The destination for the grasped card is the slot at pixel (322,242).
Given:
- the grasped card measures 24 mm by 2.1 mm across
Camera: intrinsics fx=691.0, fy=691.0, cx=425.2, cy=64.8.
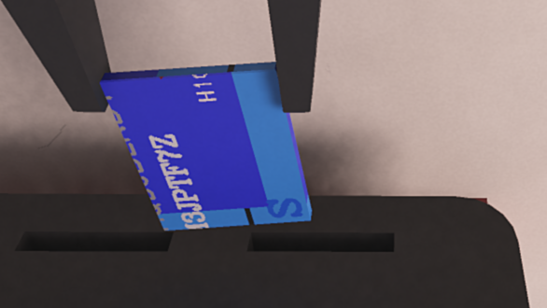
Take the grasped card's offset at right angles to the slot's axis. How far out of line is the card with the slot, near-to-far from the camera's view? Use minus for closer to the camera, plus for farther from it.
-0.9 mm
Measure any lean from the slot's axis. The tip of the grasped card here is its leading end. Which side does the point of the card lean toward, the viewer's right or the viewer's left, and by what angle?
The viewer's right, 5°
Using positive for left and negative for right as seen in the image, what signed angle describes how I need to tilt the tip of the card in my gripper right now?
5°
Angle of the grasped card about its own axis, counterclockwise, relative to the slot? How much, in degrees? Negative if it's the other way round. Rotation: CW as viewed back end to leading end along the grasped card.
+1
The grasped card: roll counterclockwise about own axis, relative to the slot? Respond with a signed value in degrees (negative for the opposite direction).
+1
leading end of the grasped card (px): (238, 221)
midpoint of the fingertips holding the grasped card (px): (198, 102)
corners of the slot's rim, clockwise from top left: (250, 232), (394, 232), (394, 251), (246, 251)
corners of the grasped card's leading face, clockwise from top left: (167, 221), (311, 211), (310, 221), (164, 231)
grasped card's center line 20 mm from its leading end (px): (210, 134)
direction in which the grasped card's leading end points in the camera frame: [0.05, 0.78, 0.62]
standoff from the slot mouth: 10.4 mm
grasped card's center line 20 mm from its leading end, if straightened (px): (222, 133)
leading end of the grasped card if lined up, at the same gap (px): (319, 203)
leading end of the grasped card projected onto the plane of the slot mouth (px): (245, 259)
